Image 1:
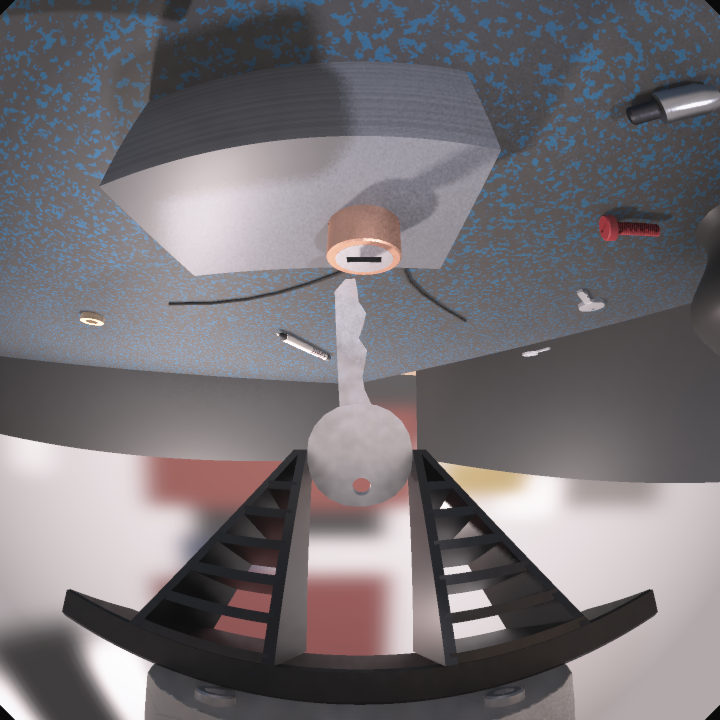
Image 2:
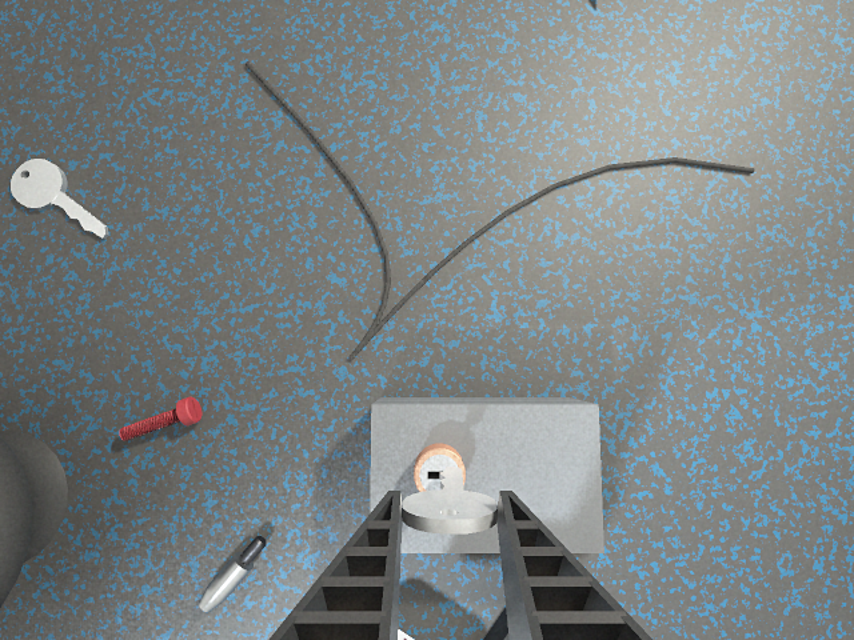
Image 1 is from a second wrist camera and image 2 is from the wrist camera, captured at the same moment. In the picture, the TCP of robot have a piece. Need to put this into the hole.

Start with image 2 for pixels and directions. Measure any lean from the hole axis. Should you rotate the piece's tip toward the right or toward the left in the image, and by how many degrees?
Toward the left, 3.2°
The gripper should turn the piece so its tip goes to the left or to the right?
So the tip goes to the left.
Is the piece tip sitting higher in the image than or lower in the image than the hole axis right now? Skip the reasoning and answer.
Higher
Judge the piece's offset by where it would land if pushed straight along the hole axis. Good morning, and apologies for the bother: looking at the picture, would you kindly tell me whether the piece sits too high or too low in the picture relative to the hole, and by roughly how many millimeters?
Too high, by 2.8 mm
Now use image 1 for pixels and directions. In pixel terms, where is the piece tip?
x=350, y=280
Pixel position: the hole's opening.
x=364, y=259
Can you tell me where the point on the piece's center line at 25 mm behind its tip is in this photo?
x=355, y=386
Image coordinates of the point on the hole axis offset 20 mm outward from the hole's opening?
x=364, y=342
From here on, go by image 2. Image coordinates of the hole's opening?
x=439, y=475
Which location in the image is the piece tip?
x=450, y=469
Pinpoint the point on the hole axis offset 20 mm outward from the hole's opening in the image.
x=441, y=492
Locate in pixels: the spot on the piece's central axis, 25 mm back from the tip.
x=449, y=491
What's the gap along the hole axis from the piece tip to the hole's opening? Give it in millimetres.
4.2 mm
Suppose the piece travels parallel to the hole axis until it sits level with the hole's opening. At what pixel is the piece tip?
x=449, y=466
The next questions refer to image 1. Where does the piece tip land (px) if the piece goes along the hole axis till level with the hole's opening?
x=350, y=264
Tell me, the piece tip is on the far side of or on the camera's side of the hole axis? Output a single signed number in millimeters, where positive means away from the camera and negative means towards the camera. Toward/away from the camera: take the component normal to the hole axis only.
+2.8
